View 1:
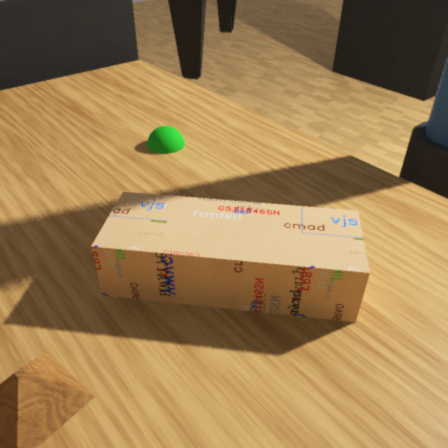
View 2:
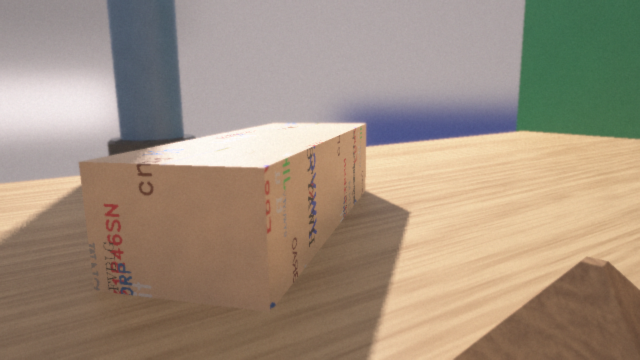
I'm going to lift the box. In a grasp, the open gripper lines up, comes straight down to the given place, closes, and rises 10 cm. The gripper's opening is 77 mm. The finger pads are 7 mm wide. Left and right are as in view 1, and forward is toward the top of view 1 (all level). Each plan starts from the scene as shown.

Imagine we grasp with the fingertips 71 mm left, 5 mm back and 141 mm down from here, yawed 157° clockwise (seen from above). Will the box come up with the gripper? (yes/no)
no

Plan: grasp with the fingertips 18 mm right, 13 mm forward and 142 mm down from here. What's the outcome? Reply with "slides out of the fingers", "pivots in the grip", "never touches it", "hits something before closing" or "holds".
hits something before closing

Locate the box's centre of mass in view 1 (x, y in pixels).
(231, 252)
